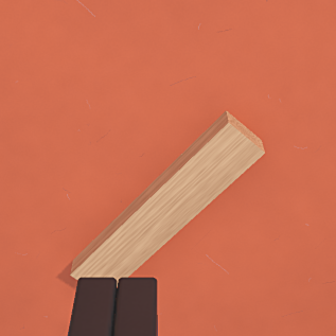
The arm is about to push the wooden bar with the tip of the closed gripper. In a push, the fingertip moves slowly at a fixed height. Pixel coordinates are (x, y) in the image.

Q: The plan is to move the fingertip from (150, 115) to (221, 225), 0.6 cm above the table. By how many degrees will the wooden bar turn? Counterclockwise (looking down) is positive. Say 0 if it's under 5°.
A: -49
